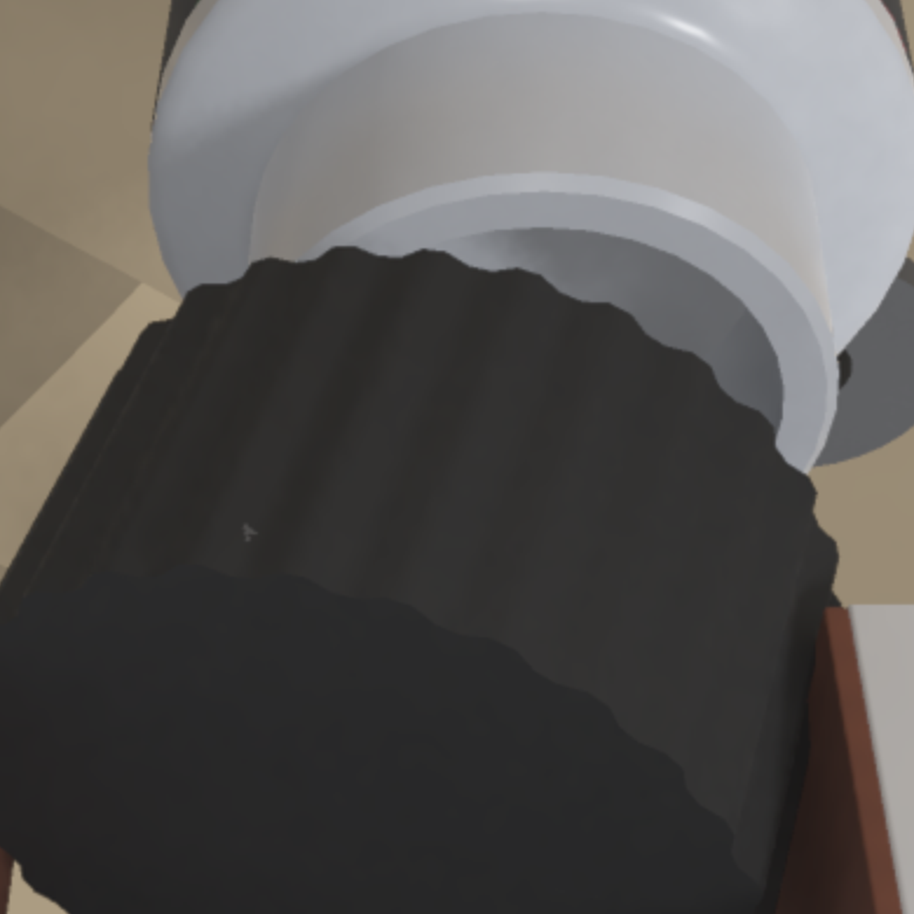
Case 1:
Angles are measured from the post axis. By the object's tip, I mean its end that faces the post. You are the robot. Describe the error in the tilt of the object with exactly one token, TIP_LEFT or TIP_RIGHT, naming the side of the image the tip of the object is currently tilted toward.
TIP_RIGHT
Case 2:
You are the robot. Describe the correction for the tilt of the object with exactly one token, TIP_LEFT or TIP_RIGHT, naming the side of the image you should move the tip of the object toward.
TIP_LEFT
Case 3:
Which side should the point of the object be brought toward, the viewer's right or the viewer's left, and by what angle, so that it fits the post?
The viewer's left, 15°
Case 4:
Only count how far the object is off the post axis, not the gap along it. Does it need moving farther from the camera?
Yes.
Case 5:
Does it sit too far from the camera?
No.
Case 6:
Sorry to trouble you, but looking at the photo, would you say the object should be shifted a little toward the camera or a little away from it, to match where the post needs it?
away
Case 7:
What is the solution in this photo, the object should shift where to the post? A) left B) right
B
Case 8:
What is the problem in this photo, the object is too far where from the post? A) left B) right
A
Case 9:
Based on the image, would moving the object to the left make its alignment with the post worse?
Yes
